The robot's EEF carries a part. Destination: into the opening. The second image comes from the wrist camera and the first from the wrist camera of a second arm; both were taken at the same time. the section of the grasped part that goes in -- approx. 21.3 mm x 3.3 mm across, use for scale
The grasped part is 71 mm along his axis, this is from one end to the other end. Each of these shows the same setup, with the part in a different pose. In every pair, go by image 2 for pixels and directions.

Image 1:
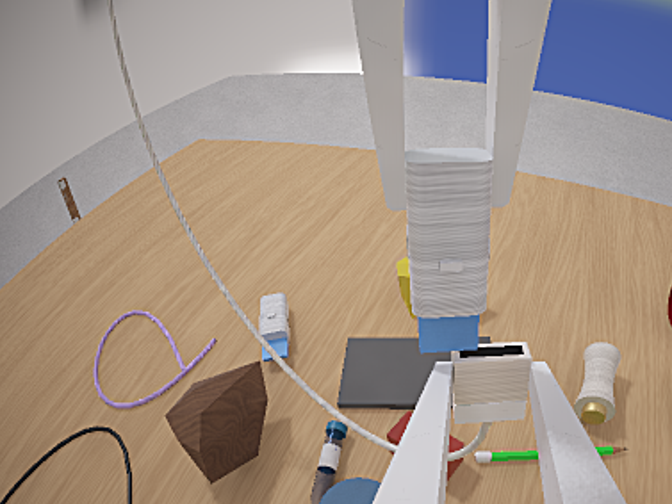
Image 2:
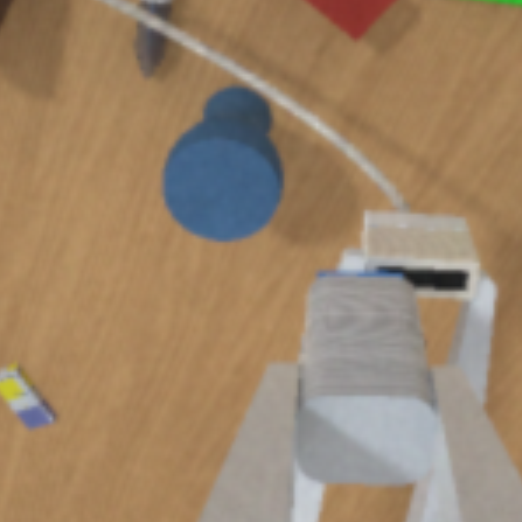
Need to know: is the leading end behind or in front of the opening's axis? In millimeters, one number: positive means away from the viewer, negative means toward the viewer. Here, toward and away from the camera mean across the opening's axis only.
-3
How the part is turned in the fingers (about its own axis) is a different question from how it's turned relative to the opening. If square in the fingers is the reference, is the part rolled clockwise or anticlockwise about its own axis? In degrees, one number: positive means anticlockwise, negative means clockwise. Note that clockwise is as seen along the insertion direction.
0.0

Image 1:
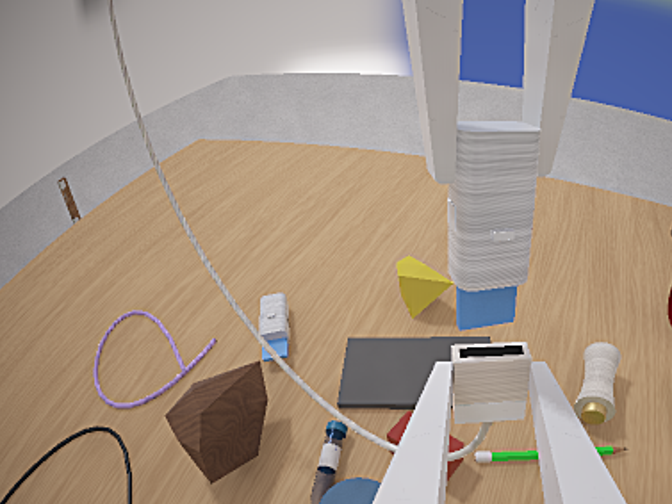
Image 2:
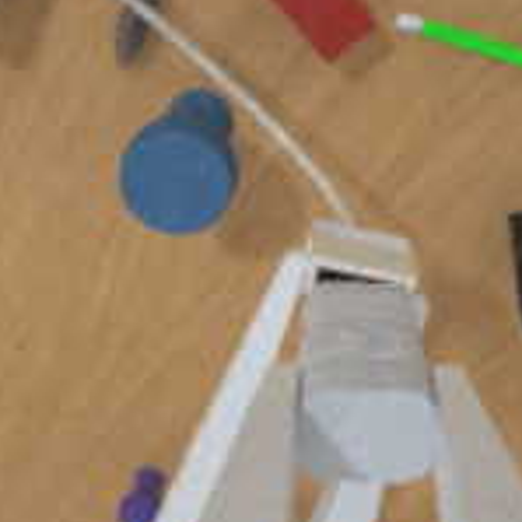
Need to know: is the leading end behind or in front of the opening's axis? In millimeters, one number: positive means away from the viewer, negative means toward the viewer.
-4
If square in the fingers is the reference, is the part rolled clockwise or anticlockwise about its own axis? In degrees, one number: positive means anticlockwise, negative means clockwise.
0.0

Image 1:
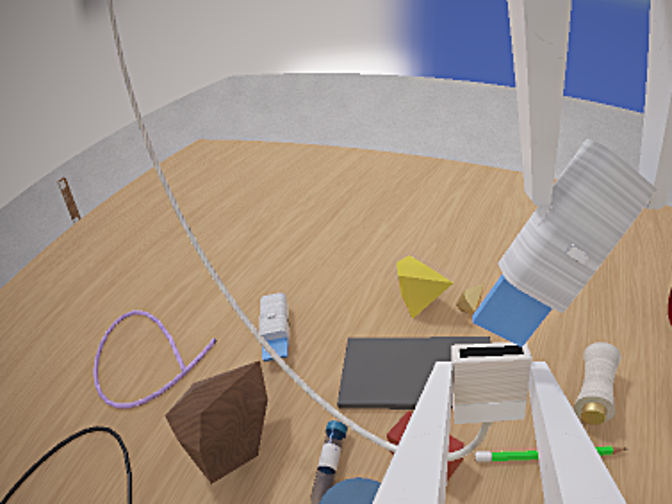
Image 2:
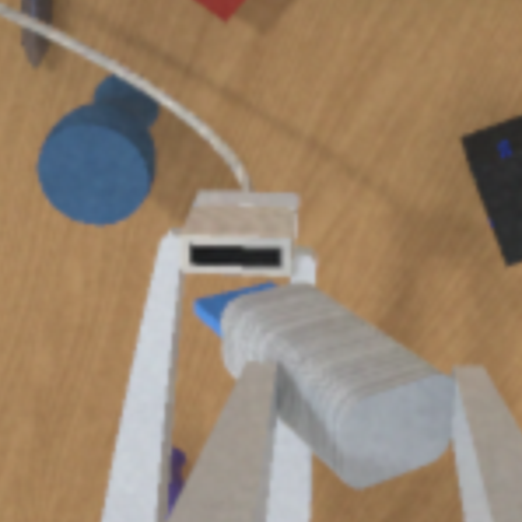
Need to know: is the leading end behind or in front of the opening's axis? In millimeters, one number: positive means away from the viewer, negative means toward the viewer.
5
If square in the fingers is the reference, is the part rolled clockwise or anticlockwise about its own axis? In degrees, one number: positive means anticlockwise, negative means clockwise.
1.1

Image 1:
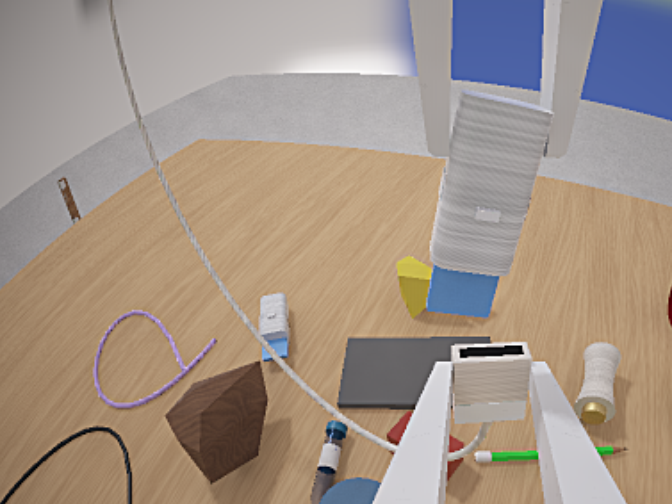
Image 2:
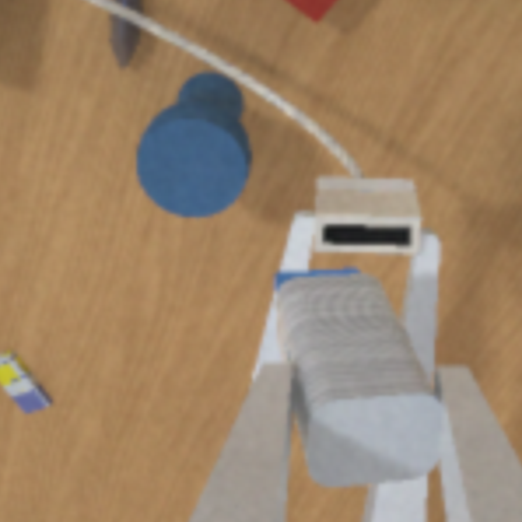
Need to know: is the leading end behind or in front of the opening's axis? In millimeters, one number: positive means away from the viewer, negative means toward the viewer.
3
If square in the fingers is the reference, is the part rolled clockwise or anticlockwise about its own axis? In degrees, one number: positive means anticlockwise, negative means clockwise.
0.0

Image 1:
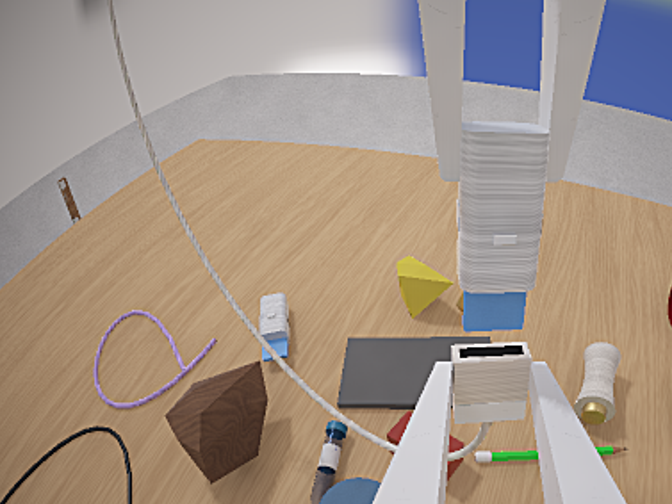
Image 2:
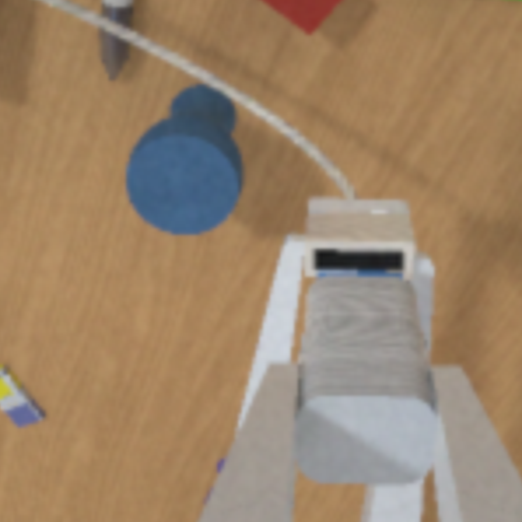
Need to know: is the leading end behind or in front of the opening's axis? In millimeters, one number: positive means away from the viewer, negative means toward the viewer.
0
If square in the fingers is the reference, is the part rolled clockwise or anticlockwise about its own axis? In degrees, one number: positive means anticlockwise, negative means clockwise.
0.0

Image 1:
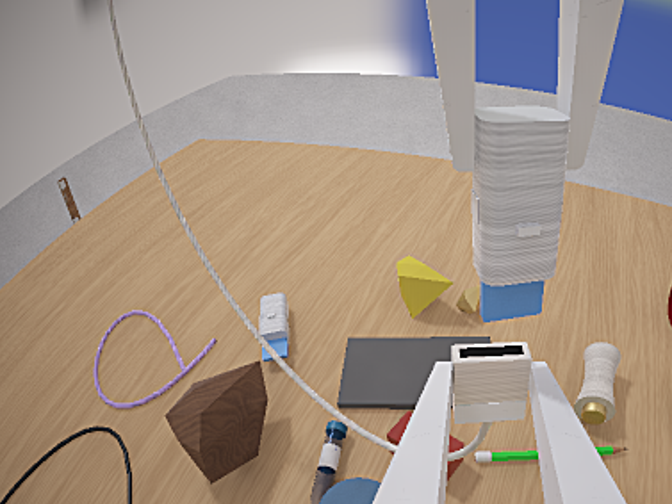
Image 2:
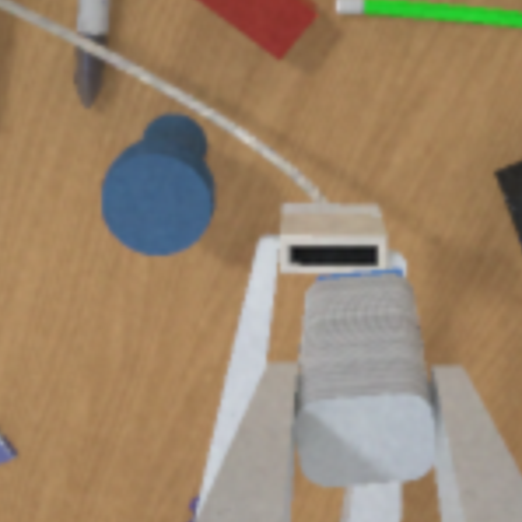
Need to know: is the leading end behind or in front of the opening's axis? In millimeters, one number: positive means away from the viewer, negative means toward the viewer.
1
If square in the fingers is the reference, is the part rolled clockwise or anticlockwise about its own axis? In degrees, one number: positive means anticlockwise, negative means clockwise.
7.0
